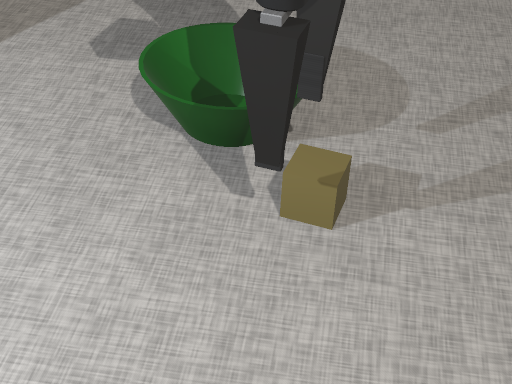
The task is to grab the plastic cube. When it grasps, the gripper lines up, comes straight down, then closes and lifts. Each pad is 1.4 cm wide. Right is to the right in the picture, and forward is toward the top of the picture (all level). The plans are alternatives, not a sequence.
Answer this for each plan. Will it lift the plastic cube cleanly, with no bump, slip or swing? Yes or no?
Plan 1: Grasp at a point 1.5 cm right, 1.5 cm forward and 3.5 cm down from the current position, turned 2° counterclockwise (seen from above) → Yes
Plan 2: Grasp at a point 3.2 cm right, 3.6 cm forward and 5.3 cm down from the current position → No
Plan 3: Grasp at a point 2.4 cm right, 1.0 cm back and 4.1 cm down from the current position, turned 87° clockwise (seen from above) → Yes
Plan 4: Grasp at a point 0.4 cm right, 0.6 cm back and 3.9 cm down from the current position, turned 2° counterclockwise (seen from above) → Yes
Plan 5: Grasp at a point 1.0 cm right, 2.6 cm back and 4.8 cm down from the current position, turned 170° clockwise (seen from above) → No
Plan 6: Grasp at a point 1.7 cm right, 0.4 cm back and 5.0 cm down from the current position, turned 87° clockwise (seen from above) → Yes
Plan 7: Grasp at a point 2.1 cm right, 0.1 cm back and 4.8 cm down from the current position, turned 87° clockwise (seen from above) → Yes
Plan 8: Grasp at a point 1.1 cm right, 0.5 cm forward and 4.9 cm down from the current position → Yes
